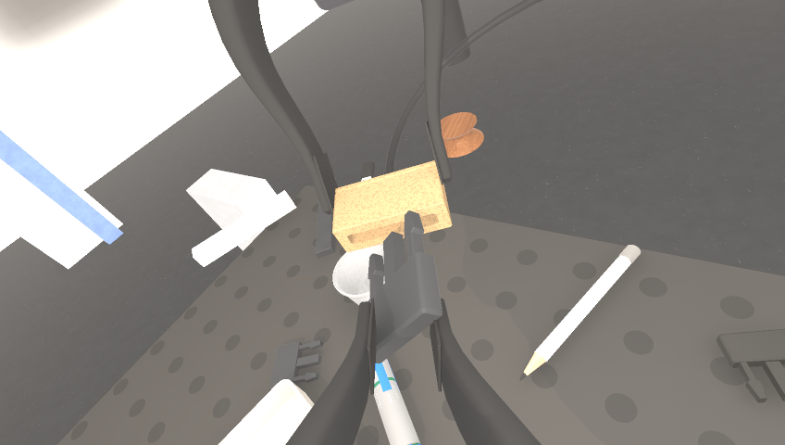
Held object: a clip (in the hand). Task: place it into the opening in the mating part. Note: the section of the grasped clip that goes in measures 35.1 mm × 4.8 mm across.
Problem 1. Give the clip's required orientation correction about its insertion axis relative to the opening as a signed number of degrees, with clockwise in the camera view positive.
42.2°
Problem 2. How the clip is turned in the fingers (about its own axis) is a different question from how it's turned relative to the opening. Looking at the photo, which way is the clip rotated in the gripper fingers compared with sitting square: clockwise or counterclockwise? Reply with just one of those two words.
clockwise
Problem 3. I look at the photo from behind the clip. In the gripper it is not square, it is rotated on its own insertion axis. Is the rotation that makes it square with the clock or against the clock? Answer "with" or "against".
against
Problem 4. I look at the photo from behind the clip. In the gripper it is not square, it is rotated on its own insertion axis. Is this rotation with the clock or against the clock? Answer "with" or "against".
with
